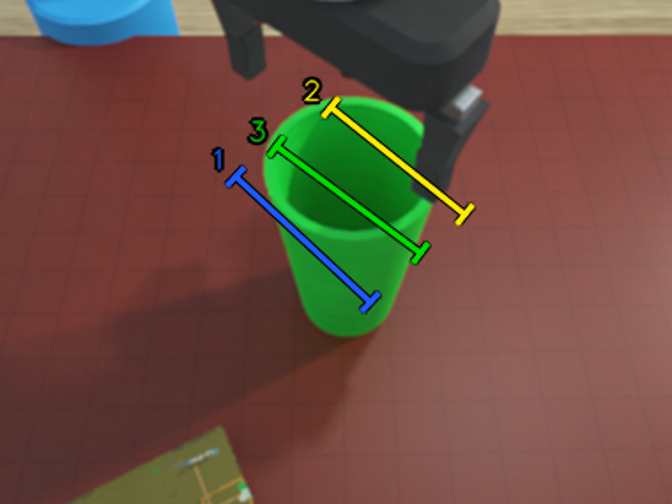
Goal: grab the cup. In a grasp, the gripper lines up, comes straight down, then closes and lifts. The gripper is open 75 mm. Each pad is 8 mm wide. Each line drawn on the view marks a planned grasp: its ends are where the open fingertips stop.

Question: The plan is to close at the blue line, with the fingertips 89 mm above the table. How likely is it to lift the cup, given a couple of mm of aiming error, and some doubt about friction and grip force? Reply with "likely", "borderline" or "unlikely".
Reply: unlikely
